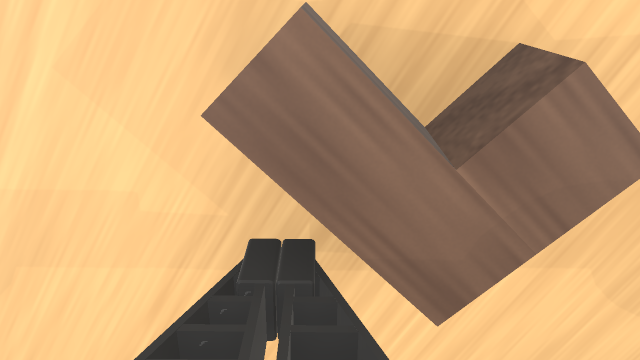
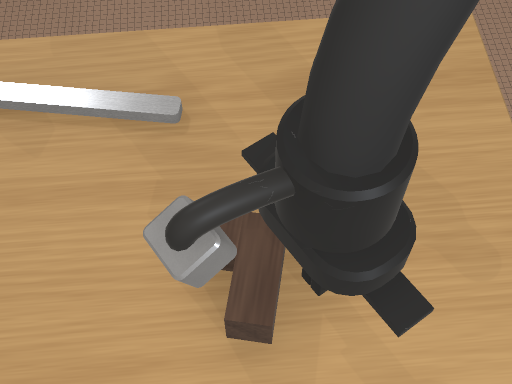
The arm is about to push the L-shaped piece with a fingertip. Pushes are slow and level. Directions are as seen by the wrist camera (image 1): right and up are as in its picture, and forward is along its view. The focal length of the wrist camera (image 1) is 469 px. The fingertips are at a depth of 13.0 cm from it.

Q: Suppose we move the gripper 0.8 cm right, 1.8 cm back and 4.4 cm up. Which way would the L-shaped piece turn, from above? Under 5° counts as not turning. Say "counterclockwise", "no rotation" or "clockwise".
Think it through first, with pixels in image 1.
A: The push goes from (282, 266) to (308, 93).
In image 1, it goes mostly up.
The center of mass is at (417, 156). Projected to the push's height, it's at (413, 149).
The push's line passes left of the center of mass.
Pushing up, left of the center of mass, turns it clockwise.
Answer: clockwise

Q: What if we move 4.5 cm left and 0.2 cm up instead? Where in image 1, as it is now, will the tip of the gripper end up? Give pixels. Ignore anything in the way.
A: (120, 259)

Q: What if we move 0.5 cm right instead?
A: (300, 266)

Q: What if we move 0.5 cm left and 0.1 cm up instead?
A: (265, 264)
